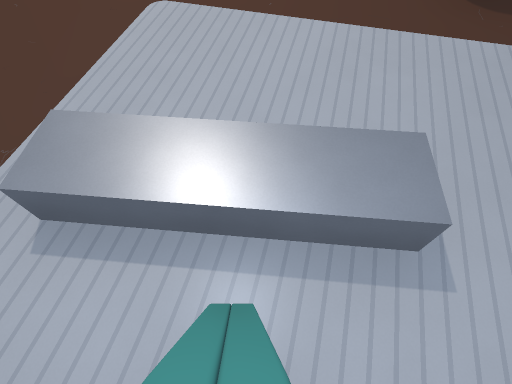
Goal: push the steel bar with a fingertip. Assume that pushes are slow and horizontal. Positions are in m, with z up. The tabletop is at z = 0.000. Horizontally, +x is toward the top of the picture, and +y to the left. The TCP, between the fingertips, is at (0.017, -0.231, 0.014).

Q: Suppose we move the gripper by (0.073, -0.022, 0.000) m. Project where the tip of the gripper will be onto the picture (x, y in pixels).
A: (284, 145)

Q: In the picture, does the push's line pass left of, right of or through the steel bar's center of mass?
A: Right of it

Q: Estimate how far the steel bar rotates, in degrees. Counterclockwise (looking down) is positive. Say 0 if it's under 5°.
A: 28
